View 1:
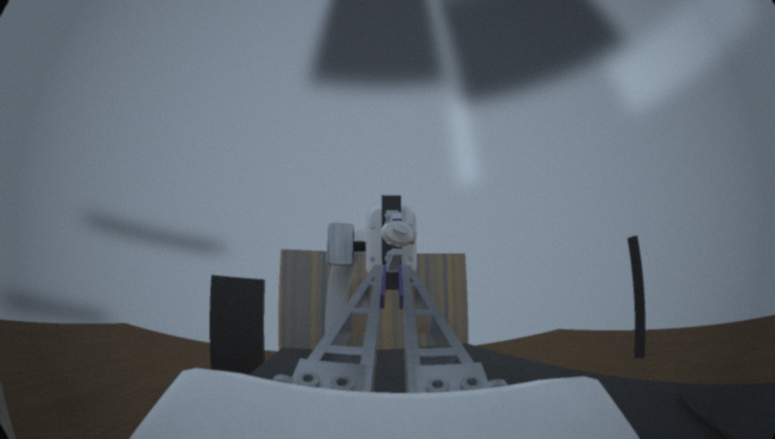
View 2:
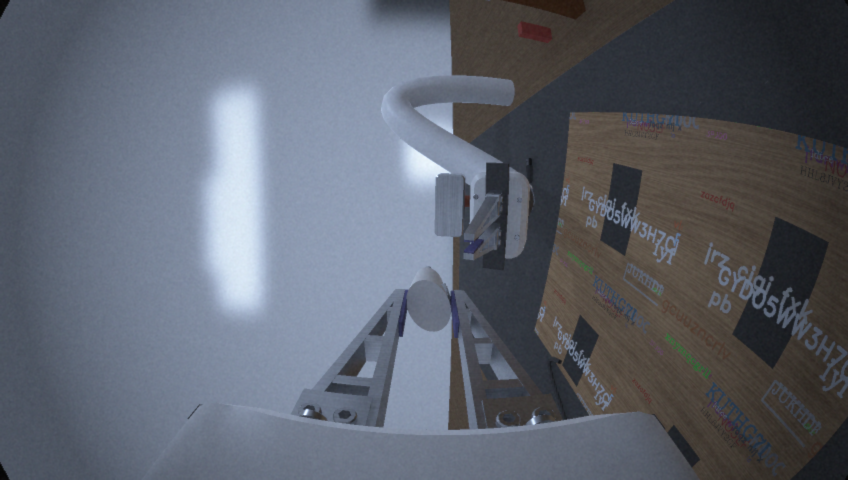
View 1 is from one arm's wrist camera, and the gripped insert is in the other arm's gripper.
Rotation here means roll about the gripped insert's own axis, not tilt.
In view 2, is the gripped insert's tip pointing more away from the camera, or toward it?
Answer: Away
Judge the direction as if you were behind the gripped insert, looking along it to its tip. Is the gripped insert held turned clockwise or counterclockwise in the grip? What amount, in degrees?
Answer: Counterclockwise, 19°
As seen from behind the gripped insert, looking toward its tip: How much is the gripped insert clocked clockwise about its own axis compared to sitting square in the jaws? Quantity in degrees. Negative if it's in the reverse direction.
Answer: -19
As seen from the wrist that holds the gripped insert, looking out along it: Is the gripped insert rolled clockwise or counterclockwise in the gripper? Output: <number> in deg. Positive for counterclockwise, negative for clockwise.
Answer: 19
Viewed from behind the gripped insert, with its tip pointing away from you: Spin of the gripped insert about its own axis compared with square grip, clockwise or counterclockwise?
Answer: Counterclockwise
